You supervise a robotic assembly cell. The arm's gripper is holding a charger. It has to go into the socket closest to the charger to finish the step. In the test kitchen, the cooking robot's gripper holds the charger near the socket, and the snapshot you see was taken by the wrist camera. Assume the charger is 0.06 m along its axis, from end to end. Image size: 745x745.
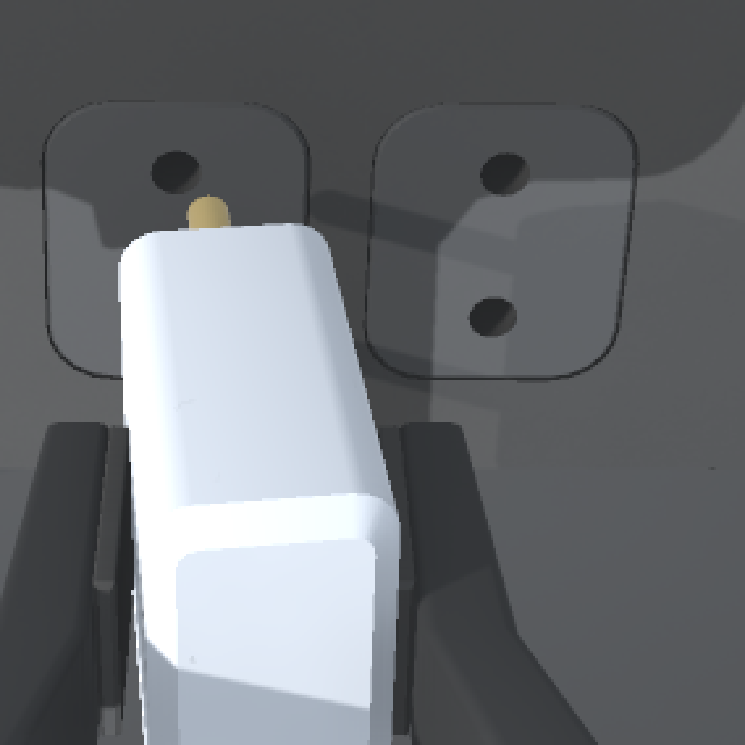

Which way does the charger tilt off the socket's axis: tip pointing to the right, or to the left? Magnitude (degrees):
5° left
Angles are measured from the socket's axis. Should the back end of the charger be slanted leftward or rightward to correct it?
It should be slanted leftward.
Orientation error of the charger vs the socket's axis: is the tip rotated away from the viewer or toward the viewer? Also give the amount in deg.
1° toward
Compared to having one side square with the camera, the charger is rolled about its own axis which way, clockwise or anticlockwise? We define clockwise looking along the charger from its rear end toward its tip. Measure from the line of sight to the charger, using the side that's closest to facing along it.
clockwise
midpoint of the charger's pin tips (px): [208, 285]
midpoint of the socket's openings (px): [176, 245]
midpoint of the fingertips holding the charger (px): [254, 496]
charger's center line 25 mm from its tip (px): [231, 434]
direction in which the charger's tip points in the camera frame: [-0.11, -0.43, 0.90]
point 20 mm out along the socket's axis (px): [173, 353]
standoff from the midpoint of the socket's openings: 8 mm
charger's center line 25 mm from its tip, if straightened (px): [208, 433]
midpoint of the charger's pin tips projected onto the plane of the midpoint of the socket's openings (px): [208, 245]
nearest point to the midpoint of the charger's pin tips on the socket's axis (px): [175, 285]
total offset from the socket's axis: 4 mm
